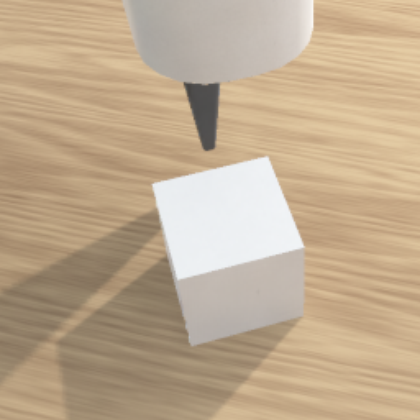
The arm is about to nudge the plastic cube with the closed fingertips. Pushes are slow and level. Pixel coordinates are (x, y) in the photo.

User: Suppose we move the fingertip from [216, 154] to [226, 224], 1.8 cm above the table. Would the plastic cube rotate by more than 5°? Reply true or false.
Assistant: false

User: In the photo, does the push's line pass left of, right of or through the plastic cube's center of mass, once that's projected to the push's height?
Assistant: Through it

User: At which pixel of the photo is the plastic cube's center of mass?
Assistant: [229, 251]

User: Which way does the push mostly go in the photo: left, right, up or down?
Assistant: down
